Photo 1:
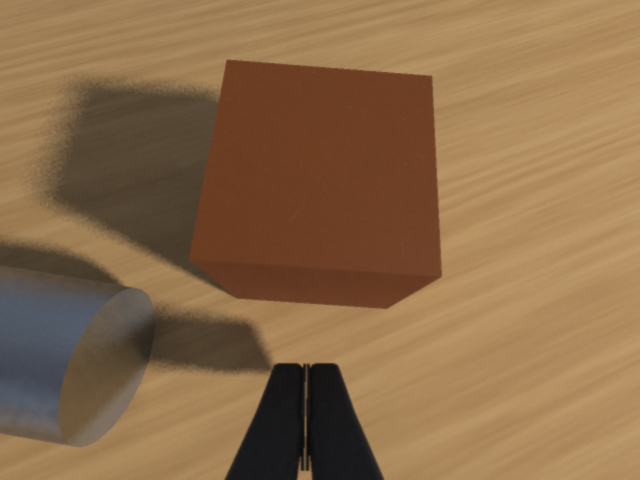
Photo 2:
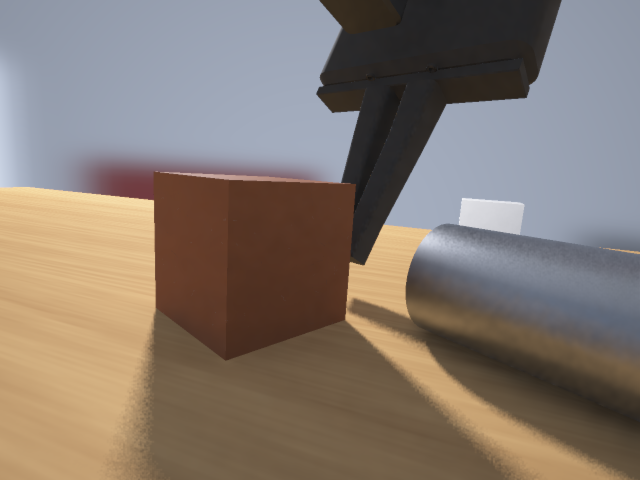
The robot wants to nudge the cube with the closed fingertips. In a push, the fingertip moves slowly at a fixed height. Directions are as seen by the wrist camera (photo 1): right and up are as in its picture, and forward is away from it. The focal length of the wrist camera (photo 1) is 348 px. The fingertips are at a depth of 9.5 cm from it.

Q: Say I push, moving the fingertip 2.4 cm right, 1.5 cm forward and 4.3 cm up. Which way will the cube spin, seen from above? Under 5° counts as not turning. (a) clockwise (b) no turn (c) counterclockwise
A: c

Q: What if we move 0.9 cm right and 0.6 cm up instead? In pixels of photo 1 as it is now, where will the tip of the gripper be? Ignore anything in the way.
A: (338, 364)
